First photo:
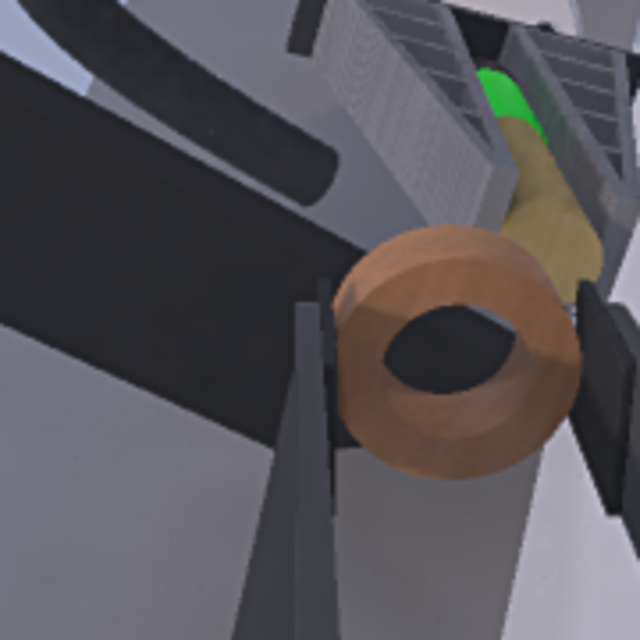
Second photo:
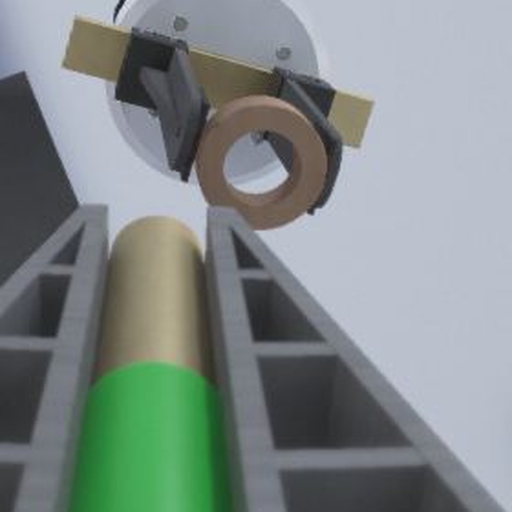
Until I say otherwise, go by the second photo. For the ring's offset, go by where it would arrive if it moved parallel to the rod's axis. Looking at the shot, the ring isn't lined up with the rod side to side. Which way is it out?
Right

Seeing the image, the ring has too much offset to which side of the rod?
The right
